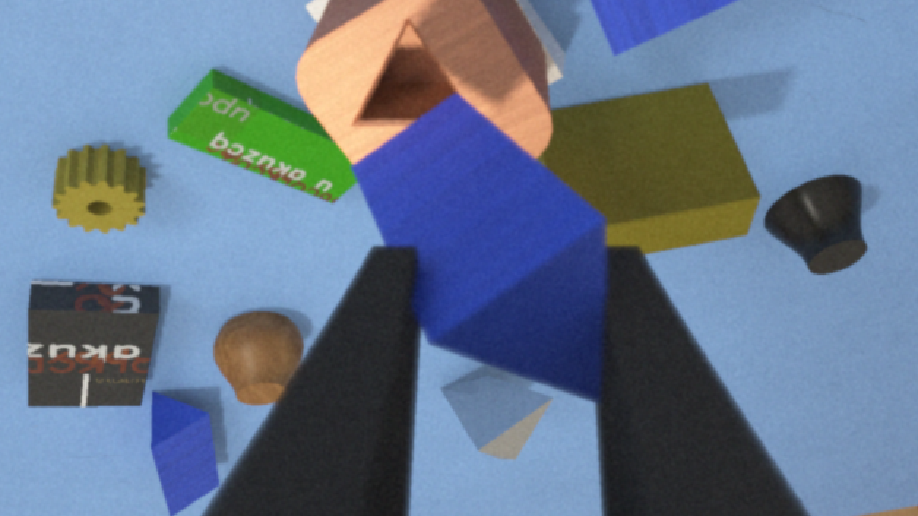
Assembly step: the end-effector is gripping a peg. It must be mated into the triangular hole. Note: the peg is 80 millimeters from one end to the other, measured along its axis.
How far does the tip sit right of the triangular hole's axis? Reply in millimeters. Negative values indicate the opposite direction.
5
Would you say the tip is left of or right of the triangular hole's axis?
Right
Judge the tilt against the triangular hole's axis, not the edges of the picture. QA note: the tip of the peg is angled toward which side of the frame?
Left
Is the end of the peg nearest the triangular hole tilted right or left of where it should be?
left
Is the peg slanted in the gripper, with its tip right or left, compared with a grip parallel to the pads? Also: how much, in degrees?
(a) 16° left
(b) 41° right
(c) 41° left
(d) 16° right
a
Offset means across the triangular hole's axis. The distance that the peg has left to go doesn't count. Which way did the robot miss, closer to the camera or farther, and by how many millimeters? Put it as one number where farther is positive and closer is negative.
+3 mm
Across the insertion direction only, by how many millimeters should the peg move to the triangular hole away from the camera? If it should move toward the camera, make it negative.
-3 mm
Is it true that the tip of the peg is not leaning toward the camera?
Yes
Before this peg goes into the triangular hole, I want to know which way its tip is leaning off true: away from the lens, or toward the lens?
Away from the lens
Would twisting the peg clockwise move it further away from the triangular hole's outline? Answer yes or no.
Yes
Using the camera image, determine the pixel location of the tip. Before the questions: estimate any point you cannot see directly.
(424, 158)
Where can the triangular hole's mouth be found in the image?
(413, 91)
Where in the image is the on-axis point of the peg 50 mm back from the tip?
(486, 242)
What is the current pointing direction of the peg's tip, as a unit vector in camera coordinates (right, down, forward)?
[-0.27, -0.34, 0.90]
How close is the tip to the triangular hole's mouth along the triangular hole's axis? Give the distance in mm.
24 mm
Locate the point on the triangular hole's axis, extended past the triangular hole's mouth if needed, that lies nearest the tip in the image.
(402, 143)
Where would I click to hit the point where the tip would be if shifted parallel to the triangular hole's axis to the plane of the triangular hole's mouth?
(432, 105)
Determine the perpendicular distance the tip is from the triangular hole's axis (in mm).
5 mm
